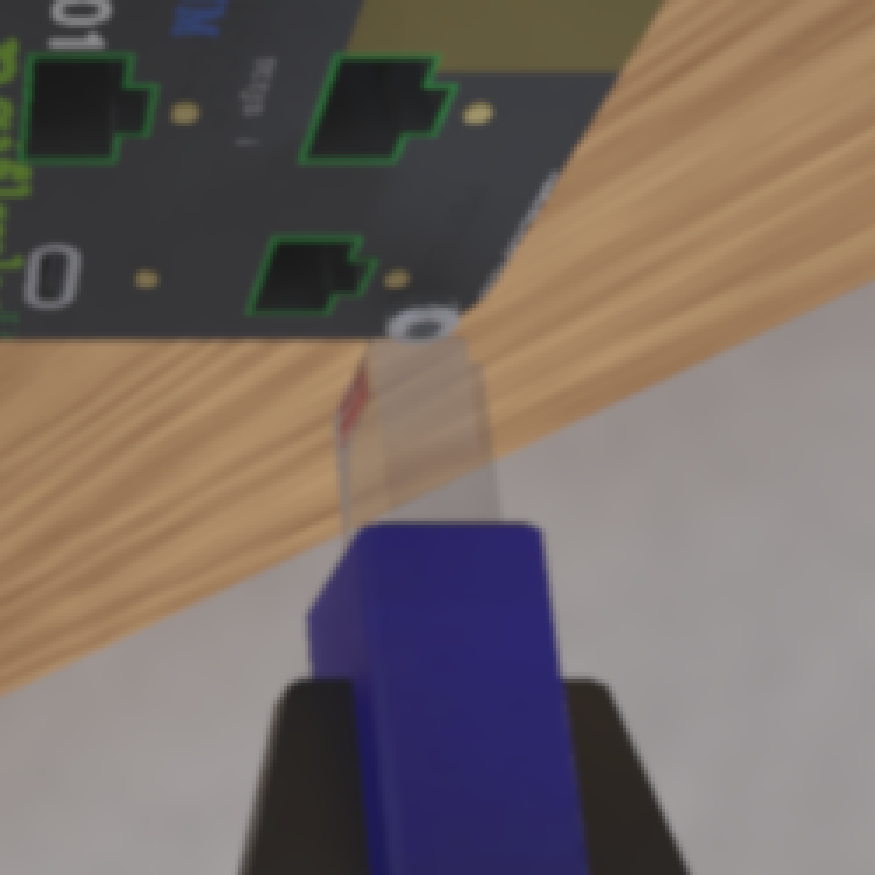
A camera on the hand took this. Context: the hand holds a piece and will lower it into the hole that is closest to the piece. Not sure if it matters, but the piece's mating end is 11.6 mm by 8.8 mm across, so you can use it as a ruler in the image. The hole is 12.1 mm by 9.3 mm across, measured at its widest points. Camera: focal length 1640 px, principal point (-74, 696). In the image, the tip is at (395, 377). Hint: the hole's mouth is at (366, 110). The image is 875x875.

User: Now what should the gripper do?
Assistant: It's lined up and straight, so push it straight in.
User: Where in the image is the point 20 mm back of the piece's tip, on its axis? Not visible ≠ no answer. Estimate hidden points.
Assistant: (423, 636)
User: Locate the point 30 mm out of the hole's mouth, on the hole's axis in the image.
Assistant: (401, 463)
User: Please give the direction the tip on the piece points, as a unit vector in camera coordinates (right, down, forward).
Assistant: [0.00, -0.95, 0.31]
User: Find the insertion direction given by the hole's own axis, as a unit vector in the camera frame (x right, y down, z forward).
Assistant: [0.00, -0.95, 0.31]
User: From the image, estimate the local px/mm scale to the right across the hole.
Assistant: 13.6
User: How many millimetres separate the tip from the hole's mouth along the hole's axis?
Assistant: 23 mm
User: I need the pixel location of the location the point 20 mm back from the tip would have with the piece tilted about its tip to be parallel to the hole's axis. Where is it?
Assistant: (421, 636)
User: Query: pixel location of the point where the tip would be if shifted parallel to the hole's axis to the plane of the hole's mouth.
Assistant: (369, 110)
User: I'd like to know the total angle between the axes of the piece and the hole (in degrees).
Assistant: 0
